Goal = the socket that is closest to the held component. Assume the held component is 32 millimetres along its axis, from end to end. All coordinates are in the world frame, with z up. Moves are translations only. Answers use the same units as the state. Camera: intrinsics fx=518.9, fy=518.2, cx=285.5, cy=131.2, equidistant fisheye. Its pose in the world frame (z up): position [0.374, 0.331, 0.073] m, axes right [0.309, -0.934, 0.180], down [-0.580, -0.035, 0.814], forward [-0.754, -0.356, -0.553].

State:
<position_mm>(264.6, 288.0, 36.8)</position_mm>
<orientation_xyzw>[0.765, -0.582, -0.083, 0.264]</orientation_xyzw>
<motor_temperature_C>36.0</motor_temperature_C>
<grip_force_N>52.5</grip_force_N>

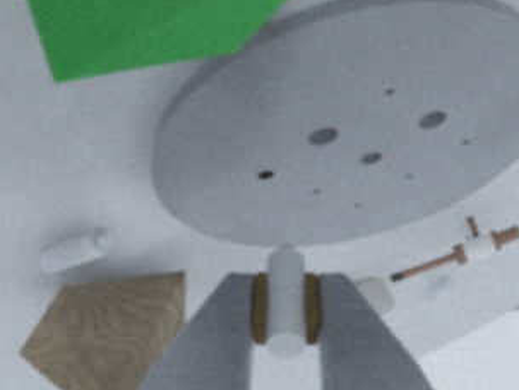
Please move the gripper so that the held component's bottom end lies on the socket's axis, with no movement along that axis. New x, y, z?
(266.7, 290.4, 36.8)
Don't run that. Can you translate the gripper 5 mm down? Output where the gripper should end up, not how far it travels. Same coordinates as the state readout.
(264.6, 288.0, 31.8)
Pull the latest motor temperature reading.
36.0 C
